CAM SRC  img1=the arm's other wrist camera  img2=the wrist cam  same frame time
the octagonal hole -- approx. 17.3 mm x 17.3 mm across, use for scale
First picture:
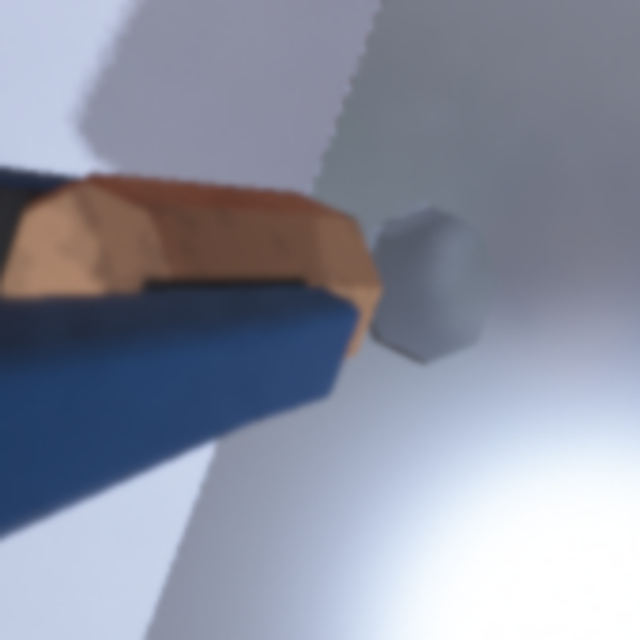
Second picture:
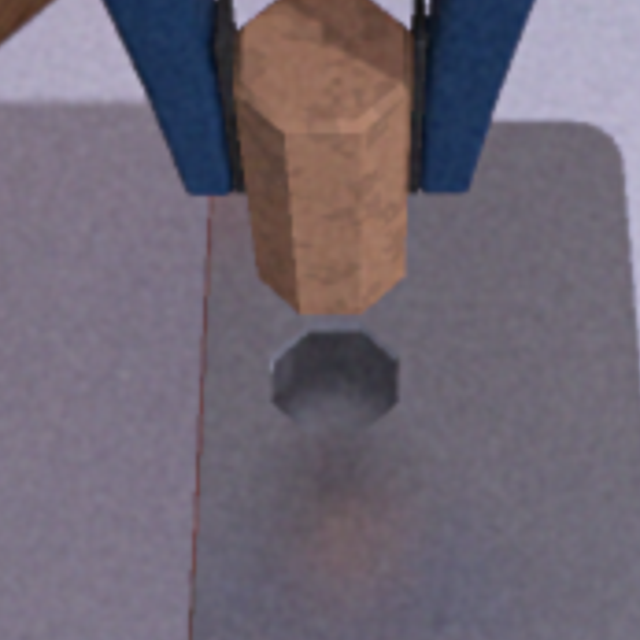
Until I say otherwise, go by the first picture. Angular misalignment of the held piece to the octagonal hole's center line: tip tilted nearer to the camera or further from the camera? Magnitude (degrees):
0 deg
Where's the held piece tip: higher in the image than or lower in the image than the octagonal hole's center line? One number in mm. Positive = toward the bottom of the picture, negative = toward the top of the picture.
-0.1
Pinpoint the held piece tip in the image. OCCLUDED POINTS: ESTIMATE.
[300, 285]
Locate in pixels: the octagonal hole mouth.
[424, 284]
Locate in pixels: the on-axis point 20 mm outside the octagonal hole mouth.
[349, 285]
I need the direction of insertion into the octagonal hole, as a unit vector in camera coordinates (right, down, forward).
[0.46, -0.02, 0.89]
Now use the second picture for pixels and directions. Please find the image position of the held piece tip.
[331, 254]
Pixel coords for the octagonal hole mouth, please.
[335, 377]
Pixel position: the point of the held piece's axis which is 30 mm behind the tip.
[324, 90]
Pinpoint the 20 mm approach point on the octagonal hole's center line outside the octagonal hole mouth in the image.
[332, 302]
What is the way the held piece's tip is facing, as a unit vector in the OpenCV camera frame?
[0.01, 0.39, 0.92]
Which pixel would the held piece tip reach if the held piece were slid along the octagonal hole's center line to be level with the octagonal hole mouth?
[335, 377]
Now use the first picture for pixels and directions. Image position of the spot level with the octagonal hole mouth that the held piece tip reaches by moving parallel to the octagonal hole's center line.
[424, 284]
